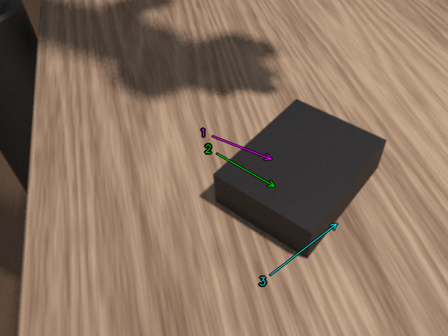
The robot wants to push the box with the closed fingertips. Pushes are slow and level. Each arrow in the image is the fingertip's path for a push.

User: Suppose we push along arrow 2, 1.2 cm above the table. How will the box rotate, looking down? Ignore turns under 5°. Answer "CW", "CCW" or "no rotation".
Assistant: CCW
